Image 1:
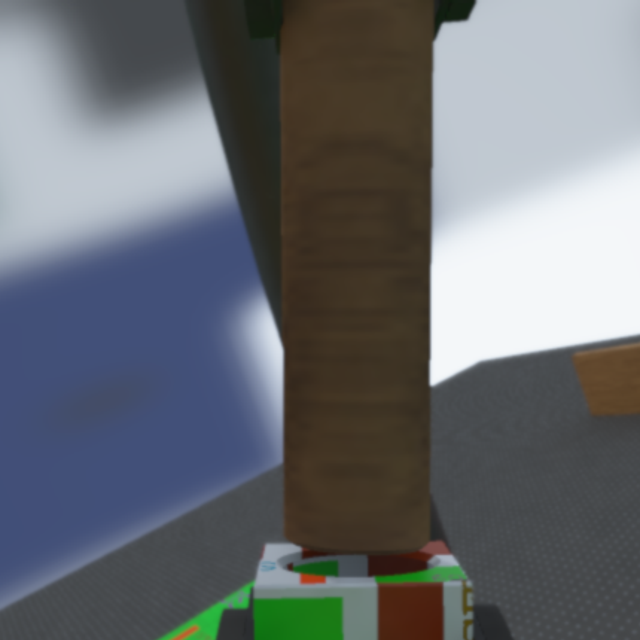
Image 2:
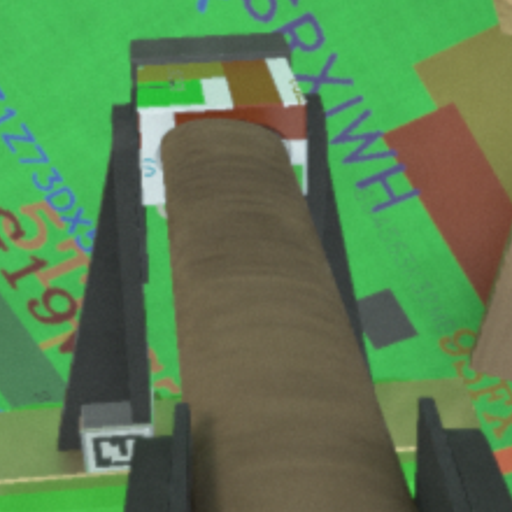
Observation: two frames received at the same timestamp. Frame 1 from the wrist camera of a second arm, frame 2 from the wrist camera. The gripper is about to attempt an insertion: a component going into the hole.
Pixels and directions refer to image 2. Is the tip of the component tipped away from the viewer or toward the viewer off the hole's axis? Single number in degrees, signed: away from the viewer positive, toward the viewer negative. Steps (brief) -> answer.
Tip at (223, 145)
50 mm back along its center line: (259, 305)
If it were straight, that would be at (255, 291)
The difference has a component of 14.2 px away from the viewer
At about 6.51 px/mm, that's 14.2 / 6.51 = 2.2 mm
Its back end leans asin(2.2 / 50) = 3° that way, so its tip points toward the viewer
Final answer: -3

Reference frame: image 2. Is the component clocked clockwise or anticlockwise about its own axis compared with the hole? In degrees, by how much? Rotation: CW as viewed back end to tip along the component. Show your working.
Across its tip, its midline runs from (166, 140) to (278, 150)
Matched to the hole, that would run from (166, 149) to (279, 142)
So it's rolled about 9° clockwise
Final answer: clockwise, 9 degrees

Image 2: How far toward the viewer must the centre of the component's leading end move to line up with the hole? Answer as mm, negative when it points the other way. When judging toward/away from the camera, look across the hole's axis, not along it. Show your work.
Image 2: tip at (223, 145), hole at (223, 154)
Image 1: tip at (355, 543), hole at (358, 560)
Let g be the gap along the axis, d the offset away from image 2's camera, and s the offset to the right in image 2
s ≈ 0.3 mm
In image 2 it looks -1.6 mm out along the axis: 0.4 g + 0.92 d = -1.6
In image 1 it looks 2.6 mm out along the axis: 0.95 g - 0.32 d + 0.08 s = 2.6
Solving: g = 1.9 mm, d = -2.5 mm
Final answer: -2.5

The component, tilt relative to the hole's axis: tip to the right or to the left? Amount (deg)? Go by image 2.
0 degrees
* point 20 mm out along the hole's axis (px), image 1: (356, 431)
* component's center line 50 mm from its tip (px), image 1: (355, 223)
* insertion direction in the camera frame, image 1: [0.01, 1.00, 0.02]
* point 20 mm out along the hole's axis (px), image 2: (234, 202)
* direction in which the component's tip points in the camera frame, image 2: [-0.09, -0.38, 0.92]
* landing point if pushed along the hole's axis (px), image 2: (222, 141)
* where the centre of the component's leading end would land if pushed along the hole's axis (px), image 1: (355, 555)

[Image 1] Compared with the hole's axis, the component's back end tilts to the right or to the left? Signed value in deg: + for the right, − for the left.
+1

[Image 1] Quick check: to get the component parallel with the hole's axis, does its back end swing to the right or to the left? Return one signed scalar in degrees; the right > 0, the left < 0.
-1
